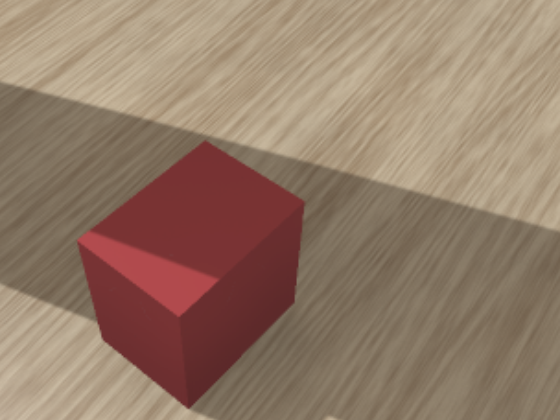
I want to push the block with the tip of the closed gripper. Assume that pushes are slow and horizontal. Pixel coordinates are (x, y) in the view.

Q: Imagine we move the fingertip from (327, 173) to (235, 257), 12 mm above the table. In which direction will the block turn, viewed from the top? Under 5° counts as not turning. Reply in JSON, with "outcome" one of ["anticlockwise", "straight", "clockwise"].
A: {"outcome": "straight"}
